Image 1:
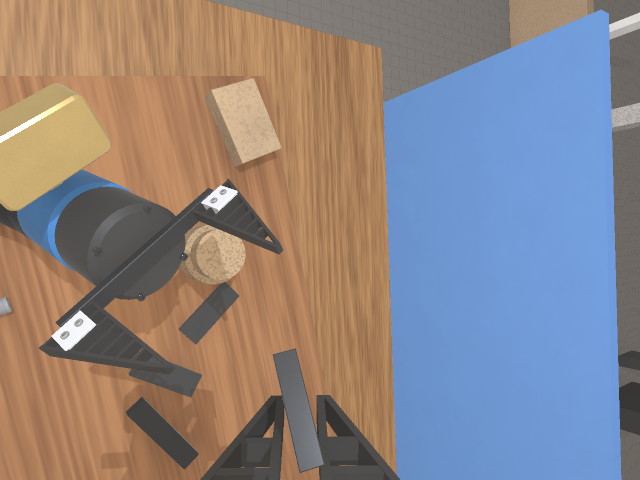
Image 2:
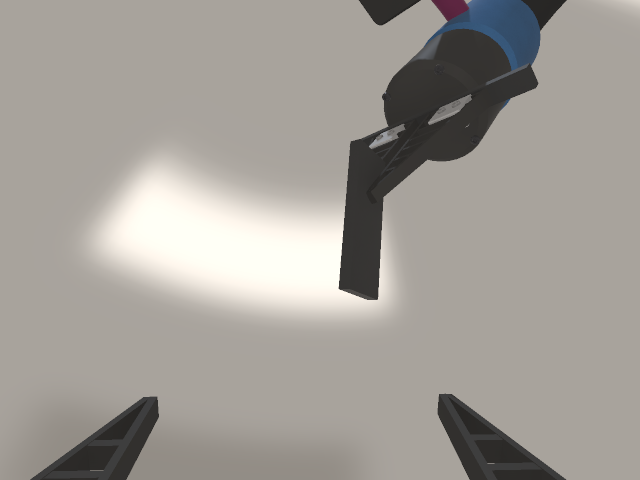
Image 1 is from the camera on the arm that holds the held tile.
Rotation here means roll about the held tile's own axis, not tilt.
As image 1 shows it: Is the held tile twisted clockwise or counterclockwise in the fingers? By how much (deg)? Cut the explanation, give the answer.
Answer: Counterclockwise, 15°

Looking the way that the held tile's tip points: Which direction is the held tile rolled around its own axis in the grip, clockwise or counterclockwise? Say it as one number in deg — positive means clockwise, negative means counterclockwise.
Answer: -15
